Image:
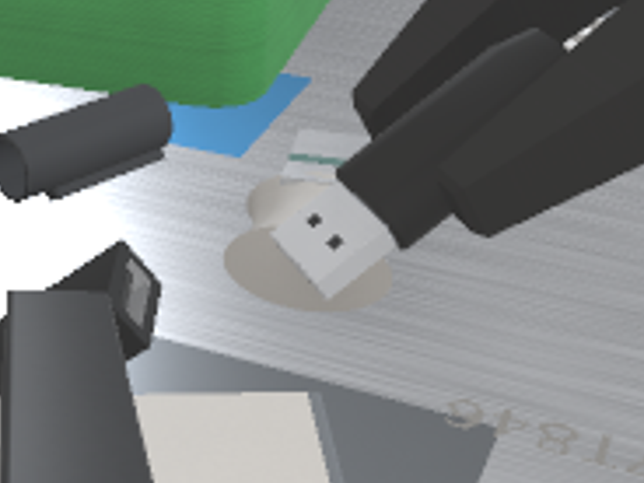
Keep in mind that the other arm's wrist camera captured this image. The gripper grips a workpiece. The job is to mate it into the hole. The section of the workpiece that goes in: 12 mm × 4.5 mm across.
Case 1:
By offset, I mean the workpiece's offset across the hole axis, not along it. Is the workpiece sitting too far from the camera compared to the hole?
Yes
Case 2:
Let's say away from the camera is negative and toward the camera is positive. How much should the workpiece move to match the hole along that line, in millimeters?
+3.0 mm
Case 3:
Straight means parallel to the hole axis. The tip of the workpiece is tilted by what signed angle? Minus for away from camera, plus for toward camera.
+23°
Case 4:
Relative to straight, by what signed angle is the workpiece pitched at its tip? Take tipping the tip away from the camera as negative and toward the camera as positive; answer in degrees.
+23°
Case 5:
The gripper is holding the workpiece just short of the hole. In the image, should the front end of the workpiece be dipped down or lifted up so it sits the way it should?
up
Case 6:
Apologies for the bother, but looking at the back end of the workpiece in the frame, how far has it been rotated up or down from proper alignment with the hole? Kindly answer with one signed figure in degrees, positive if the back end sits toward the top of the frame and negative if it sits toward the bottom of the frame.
+7°
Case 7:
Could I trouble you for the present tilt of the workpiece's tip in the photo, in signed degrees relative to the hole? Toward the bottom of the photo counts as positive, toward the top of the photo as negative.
+7°
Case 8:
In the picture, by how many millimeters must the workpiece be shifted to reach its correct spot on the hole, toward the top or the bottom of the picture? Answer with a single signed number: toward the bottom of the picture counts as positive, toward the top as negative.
-8.6 mm
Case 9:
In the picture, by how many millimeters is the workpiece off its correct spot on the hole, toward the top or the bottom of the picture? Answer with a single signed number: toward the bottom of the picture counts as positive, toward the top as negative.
+8.6 mm
